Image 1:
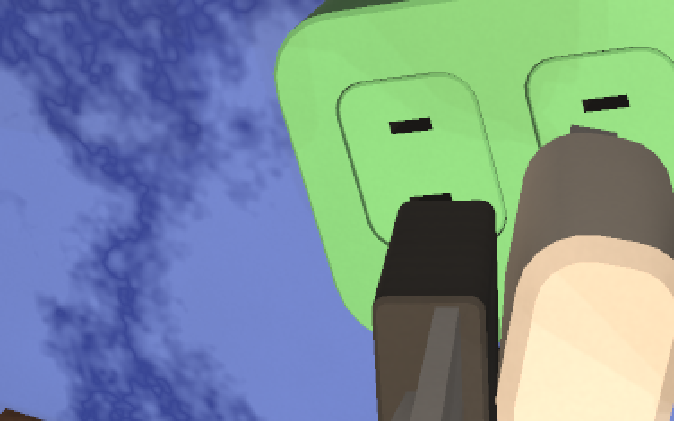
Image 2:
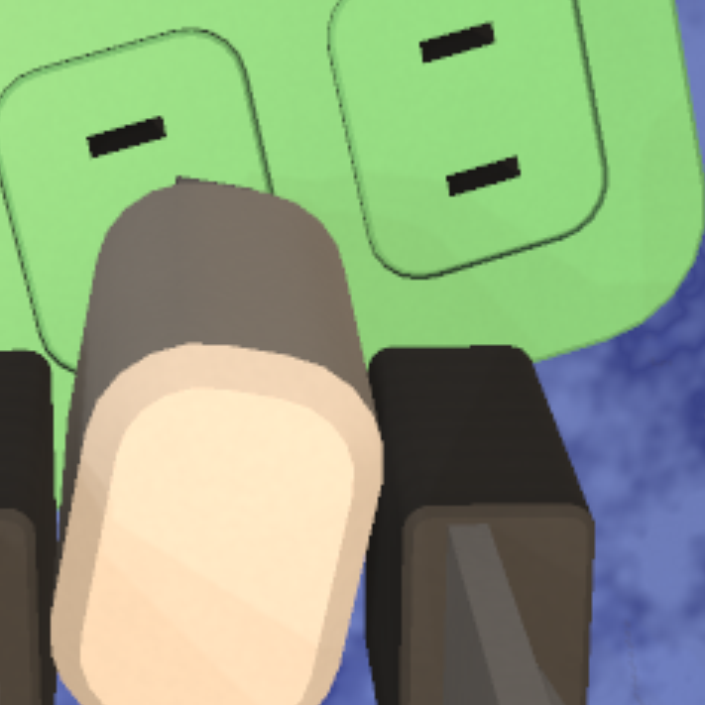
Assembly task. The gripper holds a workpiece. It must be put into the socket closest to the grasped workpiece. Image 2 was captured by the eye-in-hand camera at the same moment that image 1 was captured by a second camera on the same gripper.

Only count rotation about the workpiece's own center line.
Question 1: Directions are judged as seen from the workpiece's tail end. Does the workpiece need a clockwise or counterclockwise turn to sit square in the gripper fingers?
Counterclockwise
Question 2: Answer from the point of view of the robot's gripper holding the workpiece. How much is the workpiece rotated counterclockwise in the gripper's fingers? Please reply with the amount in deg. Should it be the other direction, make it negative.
-11.0
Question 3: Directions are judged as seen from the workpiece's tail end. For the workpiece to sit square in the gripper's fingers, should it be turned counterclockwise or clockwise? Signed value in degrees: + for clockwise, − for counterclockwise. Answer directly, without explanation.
-11.0
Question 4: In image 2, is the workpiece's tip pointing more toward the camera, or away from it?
Away
